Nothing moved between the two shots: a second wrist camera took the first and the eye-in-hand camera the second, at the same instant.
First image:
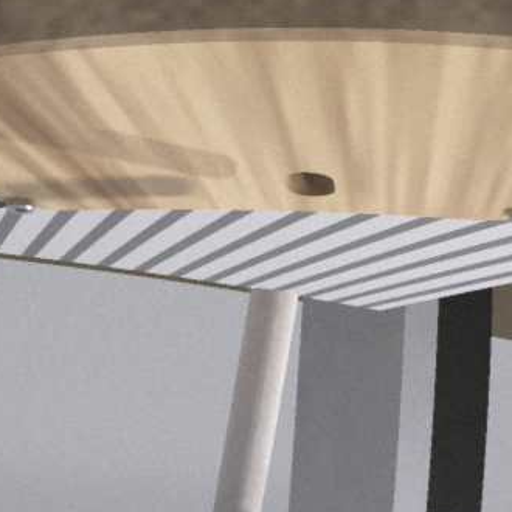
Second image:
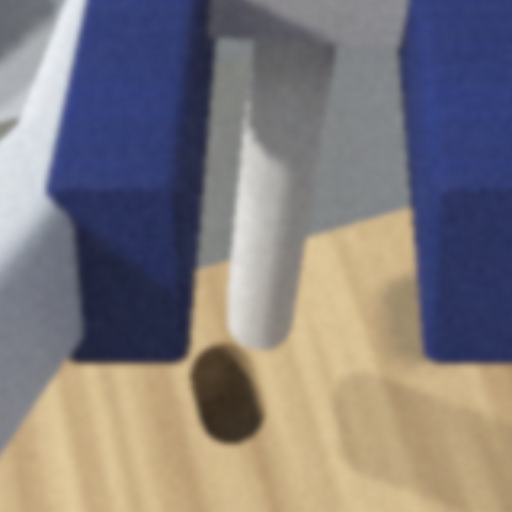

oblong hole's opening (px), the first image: (310, 184)
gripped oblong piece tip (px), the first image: (274, 293)
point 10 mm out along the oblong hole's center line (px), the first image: (306, 266)
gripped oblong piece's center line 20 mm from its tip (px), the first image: (245, 460)
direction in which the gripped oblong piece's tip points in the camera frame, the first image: [0.17, -0.98, -0.12]
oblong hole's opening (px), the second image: (227, 393)
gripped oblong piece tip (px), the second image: (261, 302)
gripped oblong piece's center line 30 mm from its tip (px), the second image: (290, 74)
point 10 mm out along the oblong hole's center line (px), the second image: (222, 348)
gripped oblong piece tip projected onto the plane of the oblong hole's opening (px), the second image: (264, 363)
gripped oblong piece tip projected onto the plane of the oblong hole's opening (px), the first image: (280, 188)
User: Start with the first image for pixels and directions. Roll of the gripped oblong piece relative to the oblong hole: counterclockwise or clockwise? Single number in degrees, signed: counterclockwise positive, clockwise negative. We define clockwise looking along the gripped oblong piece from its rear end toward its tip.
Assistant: -17
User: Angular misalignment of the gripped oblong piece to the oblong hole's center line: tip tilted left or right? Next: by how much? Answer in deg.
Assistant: right, 6°
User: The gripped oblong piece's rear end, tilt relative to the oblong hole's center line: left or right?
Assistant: left
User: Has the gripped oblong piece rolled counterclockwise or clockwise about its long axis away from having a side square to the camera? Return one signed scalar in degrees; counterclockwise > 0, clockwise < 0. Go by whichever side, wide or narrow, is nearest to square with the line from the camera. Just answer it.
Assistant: -9
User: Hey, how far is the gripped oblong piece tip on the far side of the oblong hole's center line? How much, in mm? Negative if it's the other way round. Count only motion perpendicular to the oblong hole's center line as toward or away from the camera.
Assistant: +1.9
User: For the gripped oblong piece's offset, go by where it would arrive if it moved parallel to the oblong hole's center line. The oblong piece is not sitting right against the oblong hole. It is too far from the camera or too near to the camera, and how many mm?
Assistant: Too far from the camera, by 1.9 mm.
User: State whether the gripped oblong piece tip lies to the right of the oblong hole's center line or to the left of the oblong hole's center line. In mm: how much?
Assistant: left, 3.5 mm
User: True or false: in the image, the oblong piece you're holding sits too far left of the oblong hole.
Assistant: True
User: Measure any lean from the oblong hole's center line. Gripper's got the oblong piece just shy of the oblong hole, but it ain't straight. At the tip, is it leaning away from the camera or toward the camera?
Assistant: Toward
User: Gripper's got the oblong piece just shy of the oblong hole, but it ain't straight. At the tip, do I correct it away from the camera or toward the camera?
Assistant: Away
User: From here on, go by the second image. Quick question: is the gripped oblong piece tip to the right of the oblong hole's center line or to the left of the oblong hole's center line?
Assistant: right
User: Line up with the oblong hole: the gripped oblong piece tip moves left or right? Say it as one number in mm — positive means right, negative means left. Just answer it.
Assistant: -3.4
